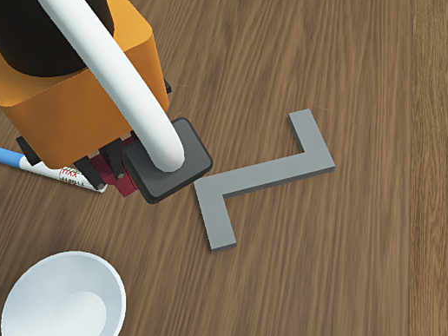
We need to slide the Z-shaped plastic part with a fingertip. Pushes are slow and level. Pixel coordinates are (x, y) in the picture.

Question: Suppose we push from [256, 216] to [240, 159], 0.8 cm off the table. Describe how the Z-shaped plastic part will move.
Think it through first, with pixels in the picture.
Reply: In the picture, it goes mostly up.
The center of mass is at [264, 175].
The push's line passes left of the center of mass.
Pushing up, left of the center of mass, turns it clockwise.
Answer: It slides, and turns clockwise by about 30° (seen from above).
